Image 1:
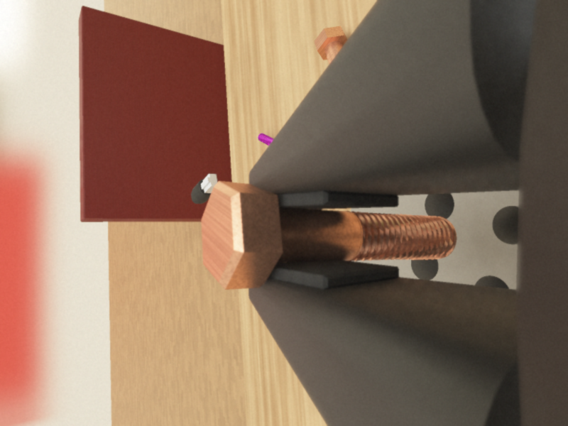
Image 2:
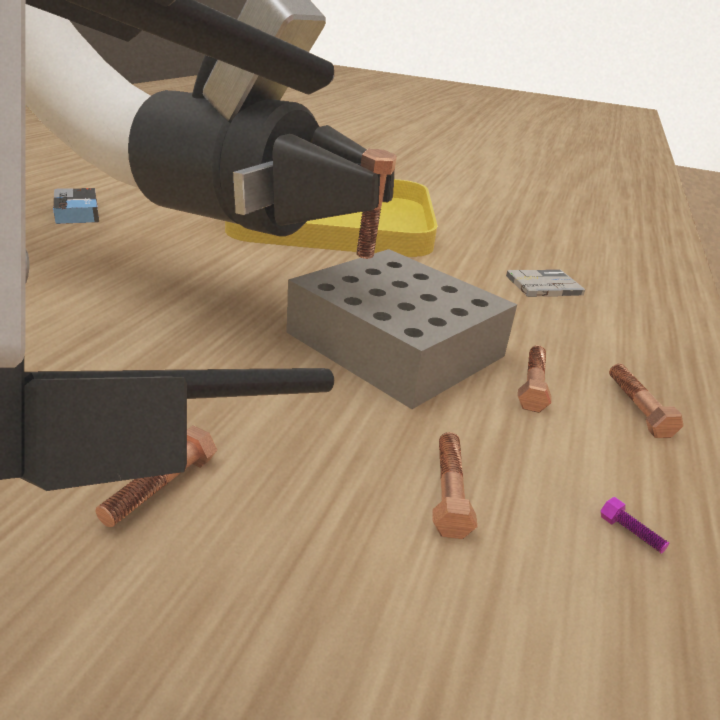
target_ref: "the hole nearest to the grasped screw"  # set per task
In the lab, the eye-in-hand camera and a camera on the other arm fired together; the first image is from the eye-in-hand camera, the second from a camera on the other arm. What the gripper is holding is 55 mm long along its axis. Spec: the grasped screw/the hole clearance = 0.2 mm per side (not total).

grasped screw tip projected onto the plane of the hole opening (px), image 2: (360, 301)
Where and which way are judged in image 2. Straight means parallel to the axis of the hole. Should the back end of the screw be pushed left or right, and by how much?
Left, 2.5°
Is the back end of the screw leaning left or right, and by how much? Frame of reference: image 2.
Right, 2.5°
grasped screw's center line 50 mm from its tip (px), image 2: (378, 162)
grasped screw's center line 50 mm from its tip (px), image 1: (242, 233)
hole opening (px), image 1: (511, 225)
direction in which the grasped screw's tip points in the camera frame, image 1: [0.86, 0.05, 0.51]
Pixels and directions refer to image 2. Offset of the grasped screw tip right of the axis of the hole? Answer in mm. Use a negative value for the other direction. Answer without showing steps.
4.1
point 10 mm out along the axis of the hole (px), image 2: (354, 284)
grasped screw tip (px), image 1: (439, 237)
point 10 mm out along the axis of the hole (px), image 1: (492, 225)
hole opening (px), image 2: (353, 301)
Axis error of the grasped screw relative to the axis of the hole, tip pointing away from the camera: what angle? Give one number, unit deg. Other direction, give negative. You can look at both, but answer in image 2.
3.7
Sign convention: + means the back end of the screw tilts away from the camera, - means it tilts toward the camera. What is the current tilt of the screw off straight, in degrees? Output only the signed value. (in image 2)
-3.7
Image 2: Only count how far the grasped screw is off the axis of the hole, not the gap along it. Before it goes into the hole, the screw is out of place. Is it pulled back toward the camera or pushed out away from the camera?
Pushed out
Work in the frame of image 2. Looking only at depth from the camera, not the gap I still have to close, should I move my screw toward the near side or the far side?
Toward the near side.
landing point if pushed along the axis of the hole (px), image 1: (499, 234)
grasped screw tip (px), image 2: (364, 254)
